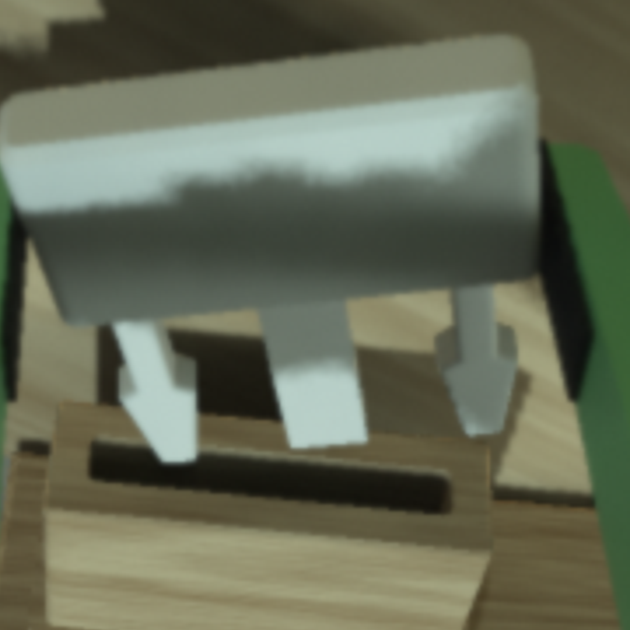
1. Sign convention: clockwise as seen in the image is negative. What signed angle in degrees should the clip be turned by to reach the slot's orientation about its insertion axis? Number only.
-5.2
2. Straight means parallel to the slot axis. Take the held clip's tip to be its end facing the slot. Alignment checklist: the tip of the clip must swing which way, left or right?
left
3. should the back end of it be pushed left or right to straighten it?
right
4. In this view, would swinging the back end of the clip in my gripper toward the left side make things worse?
Yes
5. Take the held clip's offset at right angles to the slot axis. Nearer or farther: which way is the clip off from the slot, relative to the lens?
Nearer
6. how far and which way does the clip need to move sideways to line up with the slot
4.5 mm left
